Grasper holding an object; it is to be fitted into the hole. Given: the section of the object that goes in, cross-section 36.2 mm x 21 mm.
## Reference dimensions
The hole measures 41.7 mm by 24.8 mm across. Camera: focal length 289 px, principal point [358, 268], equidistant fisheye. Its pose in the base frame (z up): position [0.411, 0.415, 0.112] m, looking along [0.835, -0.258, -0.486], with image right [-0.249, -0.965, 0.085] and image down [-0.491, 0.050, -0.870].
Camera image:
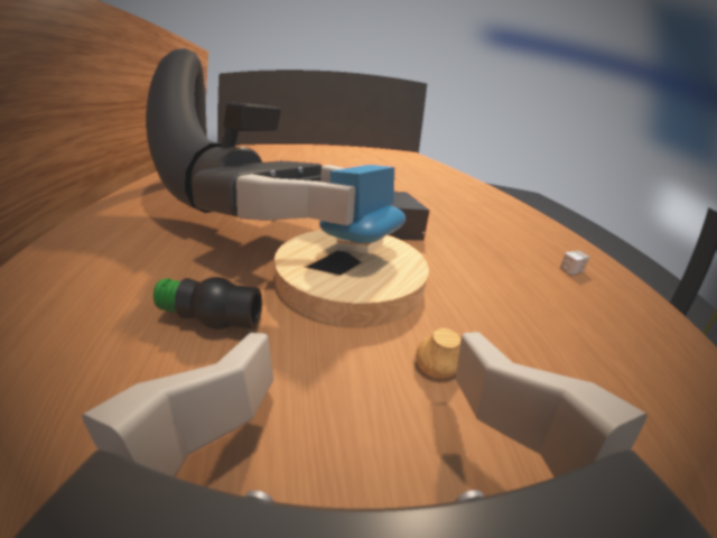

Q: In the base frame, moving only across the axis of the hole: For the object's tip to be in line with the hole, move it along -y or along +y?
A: +y
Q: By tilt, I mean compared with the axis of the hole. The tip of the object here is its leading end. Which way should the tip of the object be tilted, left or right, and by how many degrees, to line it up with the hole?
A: Left, 4 degrees
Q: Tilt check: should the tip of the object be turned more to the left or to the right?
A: left
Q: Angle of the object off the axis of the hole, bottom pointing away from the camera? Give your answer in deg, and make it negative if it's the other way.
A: -2
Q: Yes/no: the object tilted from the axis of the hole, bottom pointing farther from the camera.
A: no
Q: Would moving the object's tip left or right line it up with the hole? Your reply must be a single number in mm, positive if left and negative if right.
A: +17.2
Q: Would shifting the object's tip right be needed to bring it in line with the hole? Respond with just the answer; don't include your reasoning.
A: no
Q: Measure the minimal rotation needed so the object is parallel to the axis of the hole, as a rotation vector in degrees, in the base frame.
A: [3, -3, 0]
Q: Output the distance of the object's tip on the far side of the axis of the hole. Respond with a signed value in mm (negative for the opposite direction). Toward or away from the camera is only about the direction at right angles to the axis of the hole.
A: +14.0
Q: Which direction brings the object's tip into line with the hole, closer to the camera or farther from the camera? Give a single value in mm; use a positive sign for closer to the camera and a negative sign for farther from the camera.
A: +14.0
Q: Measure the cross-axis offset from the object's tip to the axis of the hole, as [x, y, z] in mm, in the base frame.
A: [-9.0, 20.3, 0.0]
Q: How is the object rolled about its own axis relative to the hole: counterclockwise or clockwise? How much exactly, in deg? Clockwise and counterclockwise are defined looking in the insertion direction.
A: counterclockwise, 2 degrees
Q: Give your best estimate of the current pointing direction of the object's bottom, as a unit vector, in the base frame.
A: [-0.06, -0.06, -1.00]
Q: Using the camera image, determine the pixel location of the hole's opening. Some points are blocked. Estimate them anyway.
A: [337, 262]
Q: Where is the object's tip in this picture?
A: [363, 245]
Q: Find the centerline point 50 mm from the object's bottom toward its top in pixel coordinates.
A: [364, 176]
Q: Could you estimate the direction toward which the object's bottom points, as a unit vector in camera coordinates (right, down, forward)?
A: [-0.01, 0.89, 0.45]
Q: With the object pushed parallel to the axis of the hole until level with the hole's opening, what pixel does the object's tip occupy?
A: [362, 255]
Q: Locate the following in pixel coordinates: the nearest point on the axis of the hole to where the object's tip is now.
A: [338, 252]
